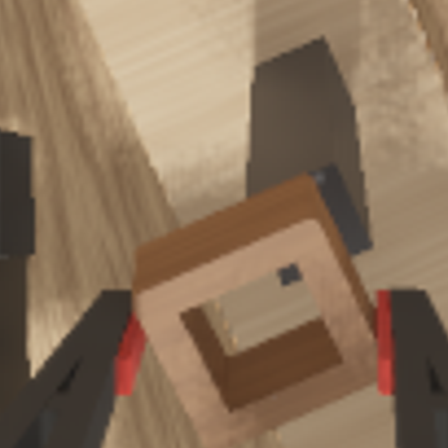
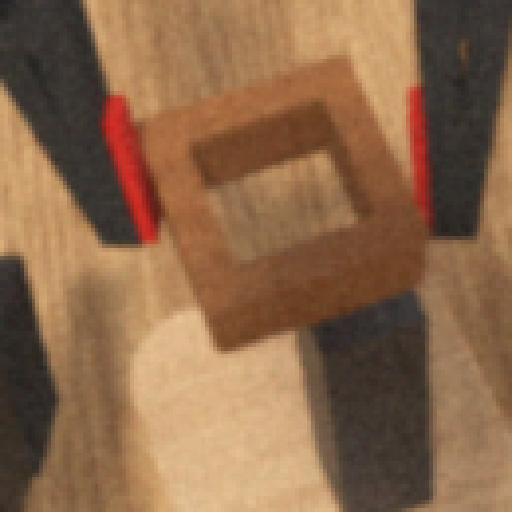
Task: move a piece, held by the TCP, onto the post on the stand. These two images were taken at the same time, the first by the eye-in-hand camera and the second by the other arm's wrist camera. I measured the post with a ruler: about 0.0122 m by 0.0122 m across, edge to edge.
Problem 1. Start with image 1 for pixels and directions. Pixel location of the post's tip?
(309, 225)
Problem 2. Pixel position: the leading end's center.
(258, 285)
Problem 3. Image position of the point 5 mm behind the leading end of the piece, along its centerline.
(260, 312)
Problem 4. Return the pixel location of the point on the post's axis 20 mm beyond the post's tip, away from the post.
(312, 308)
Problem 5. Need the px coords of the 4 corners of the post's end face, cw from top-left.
(244, 201), (335, 162), (373, 248), (283, 287)
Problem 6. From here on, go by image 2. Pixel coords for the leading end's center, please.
(285, 228)
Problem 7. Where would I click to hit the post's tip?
(354, 291)
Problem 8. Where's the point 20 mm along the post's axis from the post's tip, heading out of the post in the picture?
(342, 177)
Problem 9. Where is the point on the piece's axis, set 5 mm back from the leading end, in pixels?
(282, 203)
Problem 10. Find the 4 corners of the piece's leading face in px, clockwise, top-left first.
(145, 173), (348, 106), (429, 283), (218, 358)
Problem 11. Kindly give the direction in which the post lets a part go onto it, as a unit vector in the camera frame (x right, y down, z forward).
[0.04, 0.46, 0.89]
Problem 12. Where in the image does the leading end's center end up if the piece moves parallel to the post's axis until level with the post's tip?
(297, 298)
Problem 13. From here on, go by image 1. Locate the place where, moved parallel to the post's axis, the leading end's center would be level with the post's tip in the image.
(260, 233)
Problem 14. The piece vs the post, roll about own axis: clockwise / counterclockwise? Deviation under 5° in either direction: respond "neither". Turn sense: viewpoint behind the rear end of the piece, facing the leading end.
neither
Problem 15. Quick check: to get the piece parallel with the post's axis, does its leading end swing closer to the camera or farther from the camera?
Farther
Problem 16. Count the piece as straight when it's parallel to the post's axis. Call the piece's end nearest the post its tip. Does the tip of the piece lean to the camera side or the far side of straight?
It leans to the camera side, by 6°.
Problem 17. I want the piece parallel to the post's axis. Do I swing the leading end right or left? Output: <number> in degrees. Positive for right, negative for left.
3
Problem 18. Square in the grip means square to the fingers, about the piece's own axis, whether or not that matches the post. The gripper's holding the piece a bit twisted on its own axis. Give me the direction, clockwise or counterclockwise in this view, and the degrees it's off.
Counterclockwise, 23°
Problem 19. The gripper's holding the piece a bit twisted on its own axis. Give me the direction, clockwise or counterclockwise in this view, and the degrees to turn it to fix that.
Clockwise, 23°
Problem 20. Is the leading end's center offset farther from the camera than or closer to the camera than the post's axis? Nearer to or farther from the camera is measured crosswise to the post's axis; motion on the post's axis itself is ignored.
Farther
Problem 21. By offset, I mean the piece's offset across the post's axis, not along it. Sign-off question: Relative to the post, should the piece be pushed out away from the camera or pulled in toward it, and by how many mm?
In toward the camera, 0.9 mm
